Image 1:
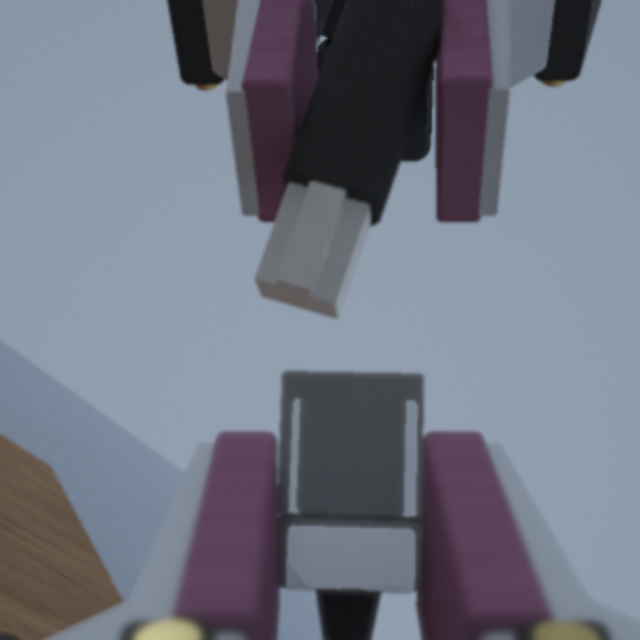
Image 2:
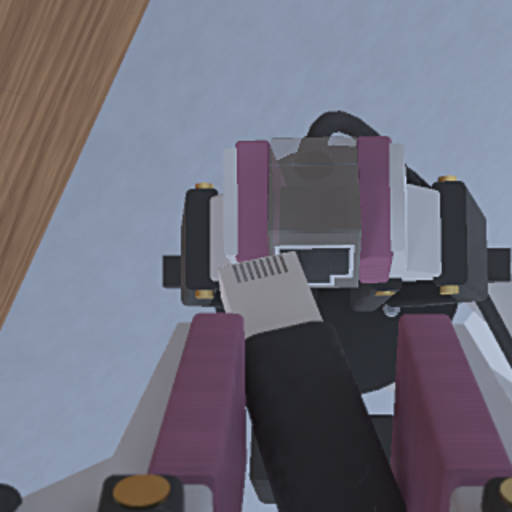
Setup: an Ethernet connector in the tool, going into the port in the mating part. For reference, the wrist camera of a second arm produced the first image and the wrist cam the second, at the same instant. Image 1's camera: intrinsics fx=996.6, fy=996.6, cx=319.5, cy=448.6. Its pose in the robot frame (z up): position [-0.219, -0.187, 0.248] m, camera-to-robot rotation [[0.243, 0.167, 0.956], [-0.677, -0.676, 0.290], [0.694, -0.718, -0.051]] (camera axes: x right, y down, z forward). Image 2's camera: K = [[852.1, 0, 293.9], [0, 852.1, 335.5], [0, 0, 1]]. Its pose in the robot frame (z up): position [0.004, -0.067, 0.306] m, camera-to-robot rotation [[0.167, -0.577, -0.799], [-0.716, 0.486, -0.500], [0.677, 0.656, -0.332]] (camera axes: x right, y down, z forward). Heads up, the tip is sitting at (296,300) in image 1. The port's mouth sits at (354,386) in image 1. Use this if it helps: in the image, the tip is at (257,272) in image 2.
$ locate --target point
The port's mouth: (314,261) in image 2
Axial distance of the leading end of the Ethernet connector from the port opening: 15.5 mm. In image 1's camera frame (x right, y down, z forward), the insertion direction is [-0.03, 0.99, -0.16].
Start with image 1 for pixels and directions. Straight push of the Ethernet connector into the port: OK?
No. Swing the Ethernet connector's back end 16.6 degrees left, pivoting on its tip. Move the Ethernet connector 7.7 mm right and 16.0 mm to the near side. Then push it straight in.
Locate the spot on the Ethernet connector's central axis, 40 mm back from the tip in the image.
(386,46)
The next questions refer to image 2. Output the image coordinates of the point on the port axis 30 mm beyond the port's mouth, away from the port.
(316,410)
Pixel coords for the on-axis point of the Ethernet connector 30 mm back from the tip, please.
(316,441)
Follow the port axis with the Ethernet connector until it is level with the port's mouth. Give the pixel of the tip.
(260,198)
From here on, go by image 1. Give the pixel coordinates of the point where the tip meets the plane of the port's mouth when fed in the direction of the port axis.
(292,411)
